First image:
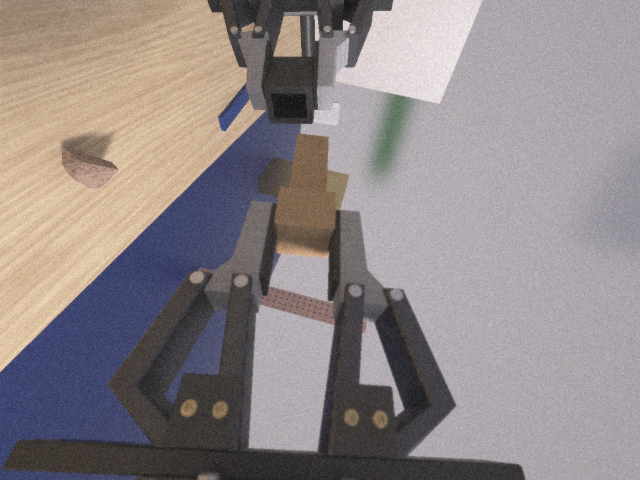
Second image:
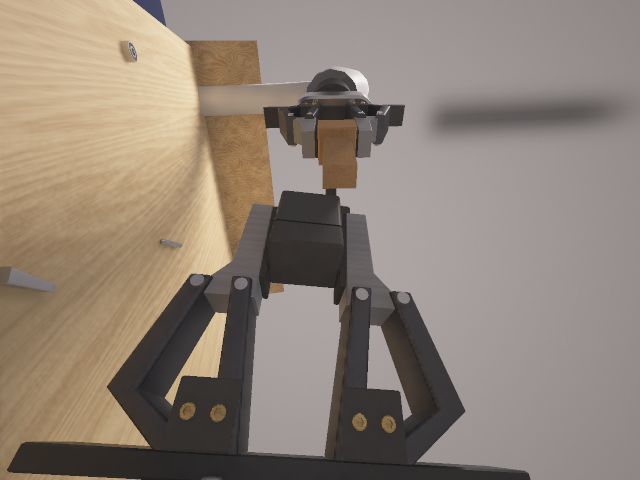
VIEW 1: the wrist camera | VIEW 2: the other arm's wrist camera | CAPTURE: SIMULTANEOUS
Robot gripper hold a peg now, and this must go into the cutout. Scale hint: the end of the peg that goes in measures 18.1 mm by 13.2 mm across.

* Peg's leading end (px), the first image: (312, 144)
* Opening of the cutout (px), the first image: (289, 106)
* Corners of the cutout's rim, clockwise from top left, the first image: (270, 93), (305, 93), (307, 118), (274, 118)
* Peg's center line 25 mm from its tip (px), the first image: (309, 173)
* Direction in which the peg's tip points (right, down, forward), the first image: [0.04, -0.82, 0.57]
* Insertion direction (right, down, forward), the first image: [0.04, -0.82, 0.57]
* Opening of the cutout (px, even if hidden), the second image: (309, 213)
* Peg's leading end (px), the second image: (339, 177)
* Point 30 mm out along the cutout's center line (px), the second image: (311, 187)
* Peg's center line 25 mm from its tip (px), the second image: (338, 160)
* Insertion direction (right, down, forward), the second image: [-0.02, 0.59, -0.81]
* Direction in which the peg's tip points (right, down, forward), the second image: [-0.02, 0.59, -0.81]
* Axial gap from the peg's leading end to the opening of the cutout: 19 mm
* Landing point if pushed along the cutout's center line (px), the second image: (341, 193)
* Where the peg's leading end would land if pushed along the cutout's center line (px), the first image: (314, 125)
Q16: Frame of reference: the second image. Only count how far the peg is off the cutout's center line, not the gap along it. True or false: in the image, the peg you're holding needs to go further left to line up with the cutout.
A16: True
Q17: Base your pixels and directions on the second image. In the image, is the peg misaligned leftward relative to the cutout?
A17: No
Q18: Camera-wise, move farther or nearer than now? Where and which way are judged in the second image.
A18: Farther
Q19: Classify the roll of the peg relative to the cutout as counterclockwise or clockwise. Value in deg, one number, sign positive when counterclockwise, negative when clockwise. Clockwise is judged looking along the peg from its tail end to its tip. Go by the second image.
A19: -7
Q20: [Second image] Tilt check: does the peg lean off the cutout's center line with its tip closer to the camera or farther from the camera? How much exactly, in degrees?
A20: 0°
